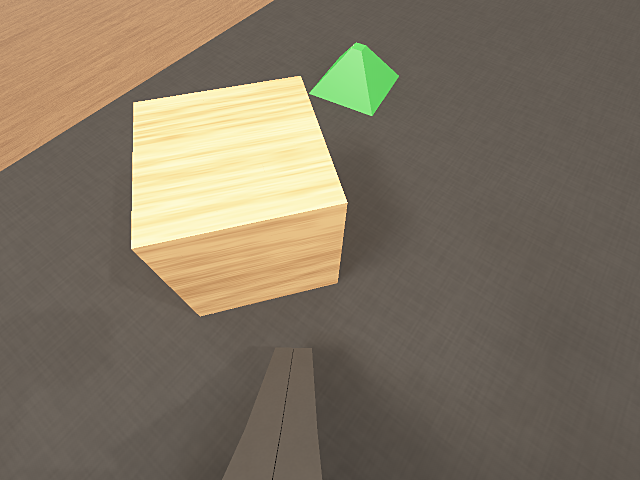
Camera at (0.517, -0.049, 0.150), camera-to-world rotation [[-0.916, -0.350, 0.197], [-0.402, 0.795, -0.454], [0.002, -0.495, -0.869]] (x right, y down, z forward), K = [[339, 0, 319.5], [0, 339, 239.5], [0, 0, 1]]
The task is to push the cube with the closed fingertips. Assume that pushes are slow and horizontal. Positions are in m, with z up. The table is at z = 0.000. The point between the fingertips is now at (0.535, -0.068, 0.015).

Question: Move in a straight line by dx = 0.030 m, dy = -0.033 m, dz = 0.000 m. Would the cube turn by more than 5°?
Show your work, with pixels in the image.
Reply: The push goes from (294, 358) to (265, 258).
In the image, it goes mostly up.
The center of mass is at (247, 203). Projected to the push's height, it's at (254, 224).
The push's line passes through the center of mass.
Pushing up, through the center of mass, slides it with almost no turn.
Answer: No

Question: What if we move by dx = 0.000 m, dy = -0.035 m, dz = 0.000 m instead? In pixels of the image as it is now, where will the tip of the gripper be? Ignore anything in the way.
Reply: (330, 279)

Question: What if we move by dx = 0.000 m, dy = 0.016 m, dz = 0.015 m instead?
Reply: (269, 396)
